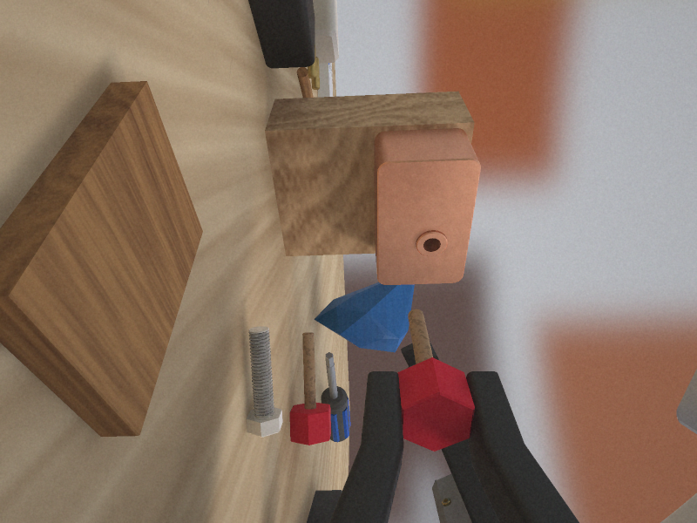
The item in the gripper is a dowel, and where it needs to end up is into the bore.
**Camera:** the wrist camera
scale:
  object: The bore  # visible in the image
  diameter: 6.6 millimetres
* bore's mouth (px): (431, 245)
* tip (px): (415, 315)
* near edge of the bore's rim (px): (430, 238)
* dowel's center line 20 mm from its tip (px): (422, 352)
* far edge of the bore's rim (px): (433, 251)
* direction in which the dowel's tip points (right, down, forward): [0.02, -0.46, 0.89]
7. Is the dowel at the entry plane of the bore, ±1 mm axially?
no
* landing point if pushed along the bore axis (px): (406, 258)
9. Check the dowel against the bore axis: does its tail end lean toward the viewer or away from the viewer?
toward
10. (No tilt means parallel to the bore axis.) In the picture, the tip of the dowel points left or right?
left
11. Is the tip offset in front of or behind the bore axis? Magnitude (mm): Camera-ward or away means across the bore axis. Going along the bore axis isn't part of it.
4.2 mm behind
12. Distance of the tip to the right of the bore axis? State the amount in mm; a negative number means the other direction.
-10.3
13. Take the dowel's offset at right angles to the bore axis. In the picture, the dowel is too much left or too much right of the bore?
Too much left
